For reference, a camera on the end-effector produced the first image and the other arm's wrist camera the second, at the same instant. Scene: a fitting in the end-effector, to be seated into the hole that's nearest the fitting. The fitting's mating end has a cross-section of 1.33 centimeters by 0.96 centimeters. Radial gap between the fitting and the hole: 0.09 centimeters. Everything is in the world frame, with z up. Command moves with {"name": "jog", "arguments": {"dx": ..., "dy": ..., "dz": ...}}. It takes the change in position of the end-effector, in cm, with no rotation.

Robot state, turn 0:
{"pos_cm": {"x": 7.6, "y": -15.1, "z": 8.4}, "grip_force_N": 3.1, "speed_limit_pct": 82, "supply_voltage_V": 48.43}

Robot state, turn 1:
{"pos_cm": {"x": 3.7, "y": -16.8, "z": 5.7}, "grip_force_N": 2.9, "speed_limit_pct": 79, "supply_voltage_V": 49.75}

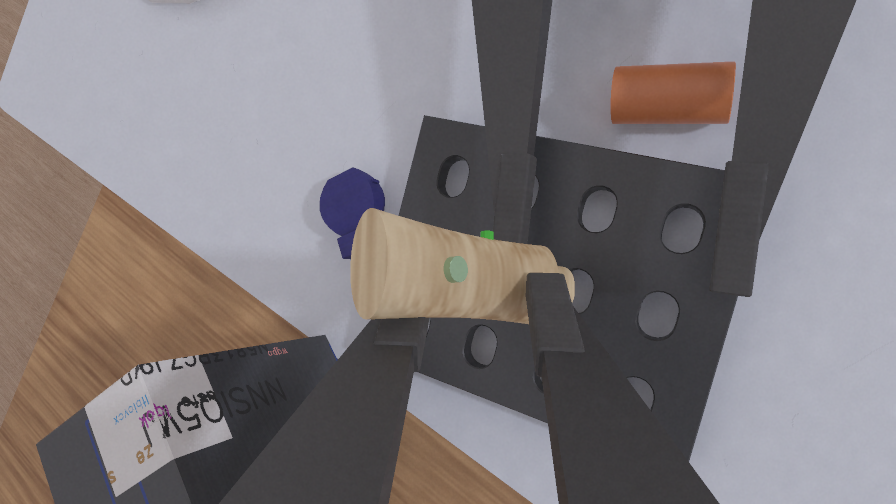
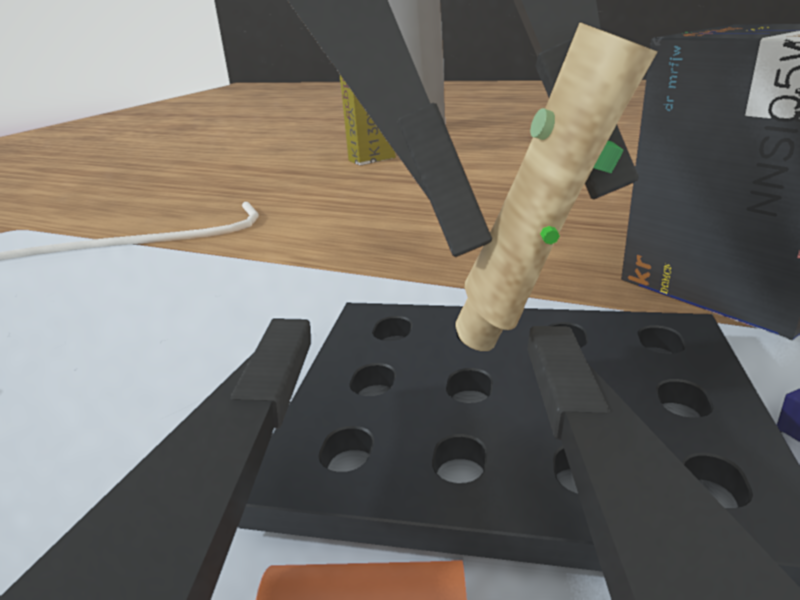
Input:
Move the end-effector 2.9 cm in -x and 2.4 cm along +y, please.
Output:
{"name": "jog", "arguments": {"dx": -2.9, "dy": 2.4, "dz": 0.0}}
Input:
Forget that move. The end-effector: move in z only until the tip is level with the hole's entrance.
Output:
{"name": "jog", "arguments": {"dx": 0.0, "dy": 0.0, "dz": -1.6}}
